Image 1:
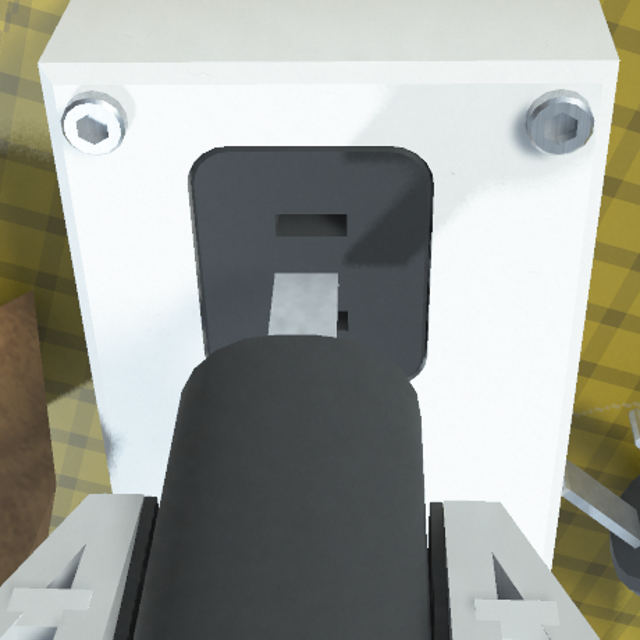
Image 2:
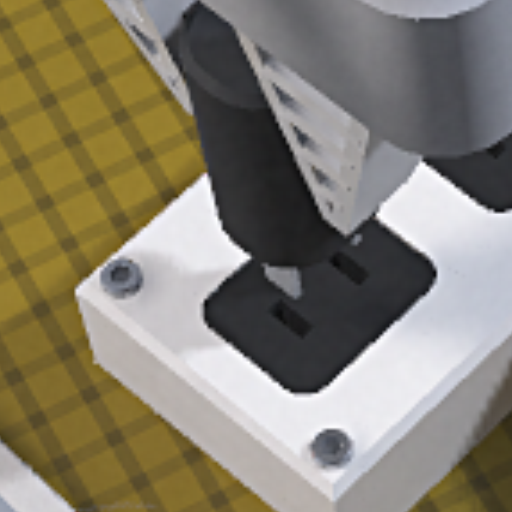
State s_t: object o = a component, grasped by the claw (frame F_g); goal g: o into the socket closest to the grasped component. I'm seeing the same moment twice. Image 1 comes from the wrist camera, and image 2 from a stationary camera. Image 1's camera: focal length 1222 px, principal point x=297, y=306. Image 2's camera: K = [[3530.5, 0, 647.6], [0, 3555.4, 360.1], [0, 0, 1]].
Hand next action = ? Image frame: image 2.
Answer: It's lined up and straight, so guide it straight in.
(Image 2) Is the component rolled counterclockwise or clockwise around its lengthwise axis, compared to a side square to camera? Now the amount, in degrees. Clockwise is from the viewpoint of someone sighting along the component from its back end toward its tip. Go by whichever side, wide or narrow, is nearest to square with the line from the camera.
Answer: Counterclockwise, 36°
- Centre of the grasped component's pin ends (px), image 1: x=308, y=327
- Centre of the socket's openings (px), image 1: x=312, y=274
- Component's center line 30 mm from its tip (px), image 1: x=293, y=546
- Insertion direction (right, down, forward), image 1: [0.06, -0.60, 0.80]
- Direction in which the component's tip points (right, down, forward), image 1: [0.05, -0.60, 0.80]
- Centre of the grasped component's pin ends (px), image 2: x=313, y=259
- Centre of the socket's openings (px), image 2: x=319, y=292
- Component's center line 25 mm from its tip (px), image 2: x=295, y=167
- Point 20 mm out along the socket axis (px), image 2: x=306, y=222
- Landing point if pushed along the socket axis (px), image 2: x=319, y=291
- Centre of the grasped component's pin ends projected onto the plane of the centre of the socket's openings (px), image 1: x=313, y=275
